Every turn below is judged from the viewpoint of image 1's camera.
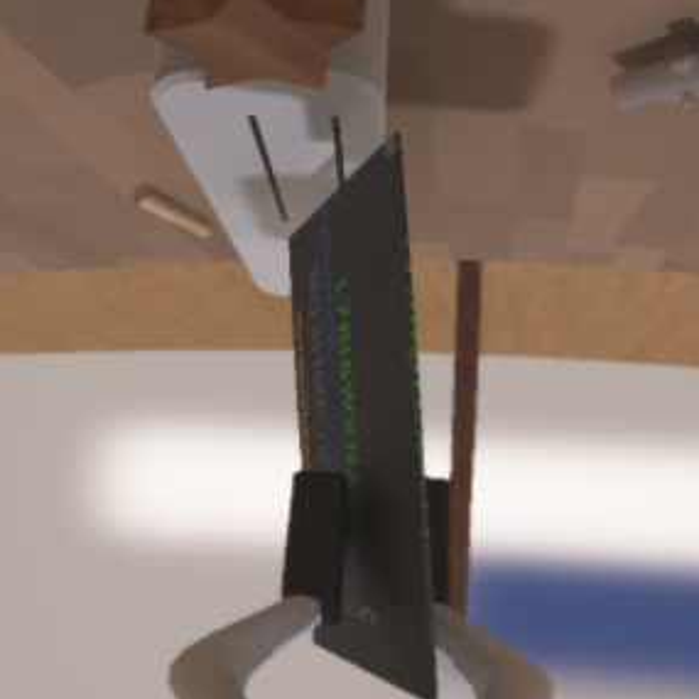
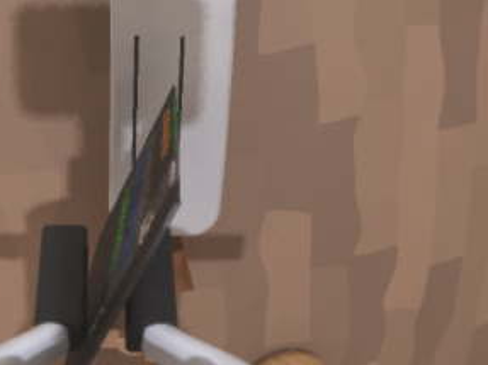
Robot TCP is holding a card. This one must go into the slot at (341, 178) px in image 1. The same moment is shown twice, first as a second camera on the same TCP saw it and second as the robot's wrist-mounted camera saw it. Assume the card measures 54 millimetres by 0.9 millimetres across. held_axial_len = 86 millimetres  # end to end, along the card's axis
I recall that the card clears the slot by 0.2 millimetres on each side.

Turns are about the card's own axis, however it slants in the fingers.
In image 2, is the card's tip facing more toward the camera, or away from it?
away
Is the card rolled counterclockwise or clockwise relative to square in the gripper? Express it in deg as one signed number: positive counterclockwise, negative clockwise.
-23.1
